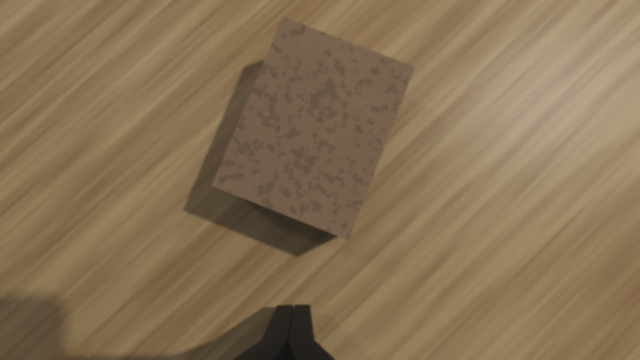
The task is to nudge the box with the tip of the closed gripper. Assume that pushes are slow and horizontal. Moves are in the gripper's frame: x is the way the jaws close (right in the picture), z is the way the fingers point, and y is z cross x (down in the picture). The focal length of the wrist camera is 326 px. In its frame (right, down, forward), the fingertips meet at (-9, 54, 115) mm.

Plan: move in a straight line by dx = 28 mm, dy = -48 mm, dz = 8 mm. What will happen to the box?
It slides, and turns counterclockwise by about 30° (seen from above).

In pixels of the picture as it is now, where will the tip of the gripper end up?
(368, 194)

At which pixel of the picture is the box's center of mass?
(315, 133)
